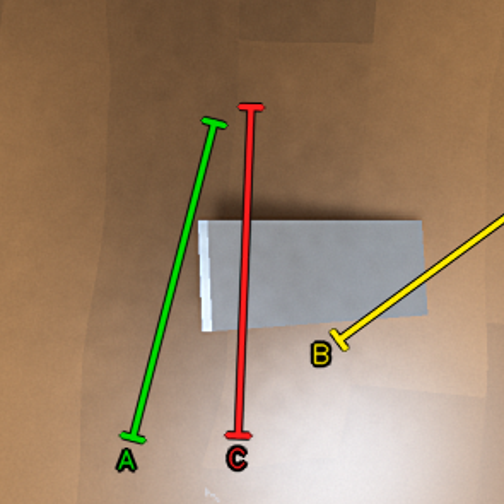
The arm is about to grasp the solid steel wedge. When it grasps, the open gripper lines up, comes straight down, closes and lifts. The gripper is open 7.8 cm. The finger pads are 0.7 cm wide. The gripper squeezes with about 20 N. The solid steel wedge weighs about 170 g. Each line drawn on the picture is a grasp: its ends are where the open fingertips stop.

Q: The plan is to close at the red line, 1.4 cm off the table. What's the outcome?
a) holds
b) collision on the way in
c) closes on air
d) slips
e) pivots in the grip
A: a
